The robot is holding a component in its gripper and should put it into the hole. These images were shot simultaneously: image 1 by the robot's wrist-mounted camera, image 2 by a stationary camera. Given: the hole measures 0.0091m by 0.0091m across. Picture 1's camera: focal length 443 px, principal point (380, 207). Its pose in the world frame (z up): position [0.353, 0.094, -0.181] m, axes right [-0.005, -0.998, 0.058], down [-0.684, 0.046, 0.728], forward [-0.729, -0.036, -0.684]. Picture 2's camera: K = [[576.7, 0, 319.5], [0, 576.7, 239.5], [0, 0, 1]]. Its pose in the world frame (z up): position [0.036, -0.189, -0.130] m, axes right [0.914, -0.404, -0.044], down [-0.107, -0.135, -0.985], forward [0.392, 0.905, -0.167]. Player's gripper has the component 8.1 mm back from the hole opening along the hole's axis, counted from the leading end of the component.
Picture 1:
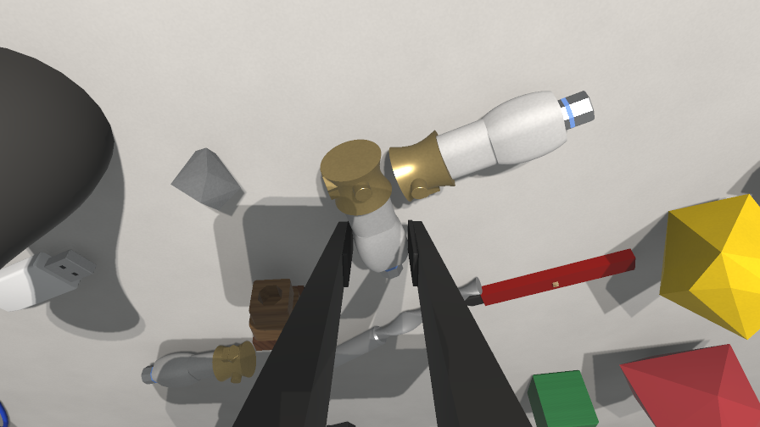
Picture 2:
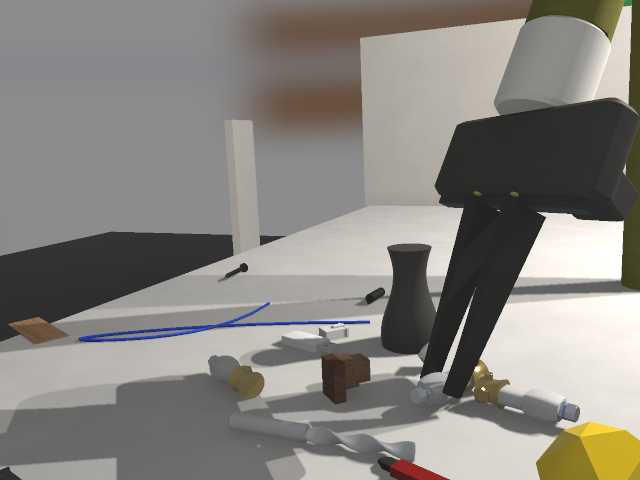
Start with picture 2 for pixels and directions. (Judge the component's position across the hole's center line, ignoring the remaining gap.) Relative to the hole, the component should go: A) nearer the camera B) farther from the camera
B

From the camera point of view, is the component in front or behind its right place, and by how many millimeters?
In front, 41 mm

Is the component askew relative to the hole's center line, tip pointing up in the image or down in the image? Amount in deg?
5° down

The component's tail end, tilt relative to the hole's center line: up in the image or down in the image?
Up

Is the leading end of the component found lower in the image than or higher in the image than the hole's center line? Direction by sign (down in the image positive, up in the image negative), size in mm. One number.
25

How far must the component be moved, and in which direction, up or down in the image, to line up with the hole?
25 mm up

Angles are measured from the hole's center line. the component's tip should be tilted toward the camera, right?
no

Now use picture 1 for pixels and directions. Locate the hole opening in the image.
(270, 295)

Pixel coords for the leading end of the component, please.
(391, 269)

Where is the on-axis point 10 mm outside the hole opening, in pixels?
(265, 280)

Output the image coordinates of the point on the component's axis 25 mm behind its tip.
(376, 228)

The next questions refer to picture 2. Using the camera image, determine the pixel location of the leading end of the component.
(415, 396)

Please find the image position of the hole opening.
(364, 366)

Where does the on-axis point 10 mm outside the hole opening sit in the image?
(378, 363)

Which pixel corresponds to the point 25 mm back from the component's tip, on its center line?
(443, 385)

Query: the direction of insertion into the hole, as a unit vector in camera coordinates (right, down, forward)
[-0.91, 0.11, -0.39]

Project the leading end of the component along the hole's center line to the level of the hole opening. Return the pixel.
(403, 399)

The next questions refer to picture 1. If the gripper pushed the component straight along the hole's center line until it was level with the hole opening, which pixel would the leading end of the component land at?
(391, 281)
